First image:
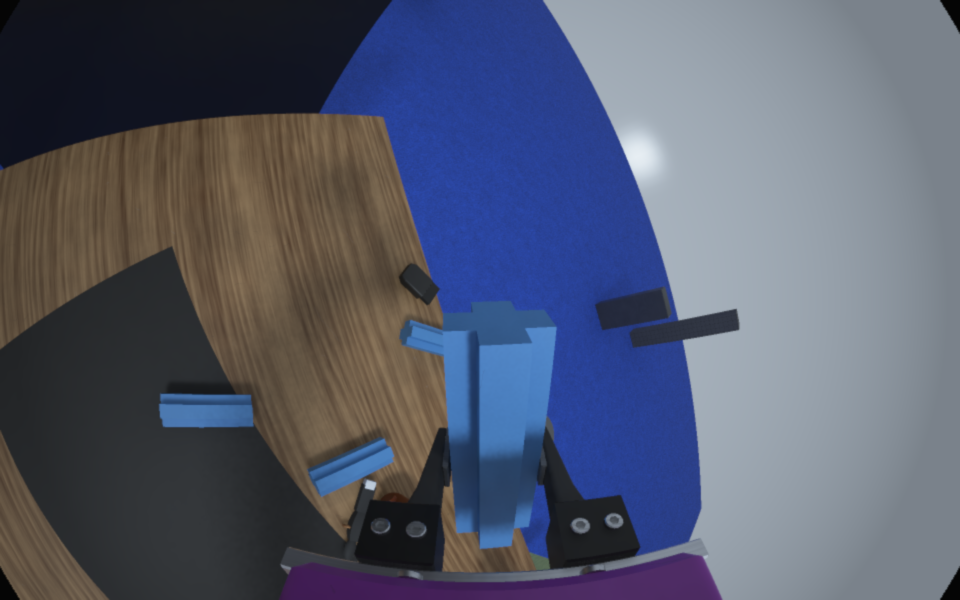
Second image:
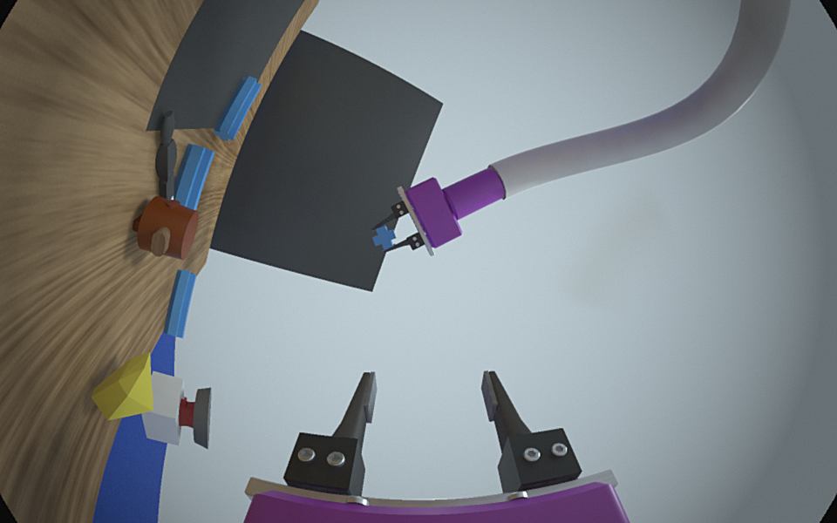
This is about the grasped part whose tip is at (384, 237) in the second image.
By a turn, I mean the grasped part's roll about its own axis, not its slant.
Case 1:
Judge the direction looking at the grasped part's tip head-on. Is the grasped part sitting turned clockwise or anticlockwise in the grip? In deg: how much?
5 deg clockwise
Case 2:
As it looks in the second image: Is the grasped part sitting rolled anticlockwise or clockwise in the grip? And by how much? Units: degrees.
5 deg clockwise
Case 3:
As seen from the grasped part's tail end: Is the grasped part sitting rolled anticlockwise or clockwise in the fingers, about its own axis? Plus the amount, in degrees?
5 deg anticlockwise
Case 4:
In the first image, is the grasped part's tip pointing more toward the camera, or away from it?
Away
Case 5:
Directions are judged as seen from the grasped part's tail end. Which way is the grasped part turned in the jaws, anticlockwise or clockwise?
Anticlockwise
